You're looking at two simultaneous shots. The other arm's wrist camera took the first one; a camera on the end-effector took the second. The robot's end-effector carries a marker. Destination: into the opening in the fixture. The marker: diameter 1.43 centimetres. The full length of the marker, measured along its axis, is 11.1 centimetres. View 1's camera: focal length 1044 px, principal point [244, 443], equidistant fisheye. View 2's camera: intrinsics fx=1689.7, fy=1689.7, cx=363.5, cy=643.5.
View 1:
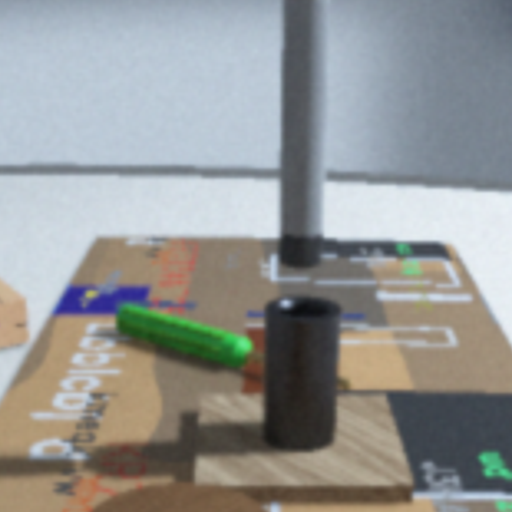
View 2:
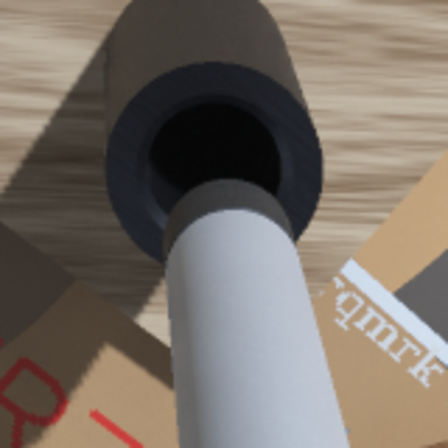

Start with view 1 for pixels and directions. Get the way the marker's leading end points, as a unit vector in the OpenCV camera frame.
[-0.01, 0.89, 0.45]
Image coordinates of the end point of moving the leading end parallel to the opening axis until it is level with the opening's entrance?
[298, 310]
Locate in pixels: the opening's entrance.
[302, 308]
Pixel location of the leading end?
[299, 263]
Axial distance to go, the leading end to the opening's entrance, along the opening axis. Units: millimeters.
16.1 mm
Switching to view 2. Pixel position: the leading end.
[227, 240]
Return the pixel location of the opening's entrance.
[215, 173]
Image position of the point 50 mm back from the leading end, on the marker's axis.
[261, 439]
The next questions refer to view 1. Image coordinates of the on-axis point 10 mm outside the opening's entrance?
[303, 279]
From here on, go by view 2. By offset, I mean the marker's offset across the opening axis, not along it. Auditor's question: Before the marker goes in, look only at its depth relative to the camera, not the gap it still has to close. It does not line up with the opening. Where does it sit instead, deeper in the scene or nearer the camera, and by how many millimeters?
Deeper in the scene, 2.4 mm
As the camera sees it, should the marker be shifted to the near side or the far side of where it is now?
the near side
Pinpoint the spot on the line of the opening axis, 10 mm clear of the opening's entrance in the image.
[220, 201]
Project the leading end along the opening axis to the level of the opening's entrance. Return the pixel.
[219, 193]
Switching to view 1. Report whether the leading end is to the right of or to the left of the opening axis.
left
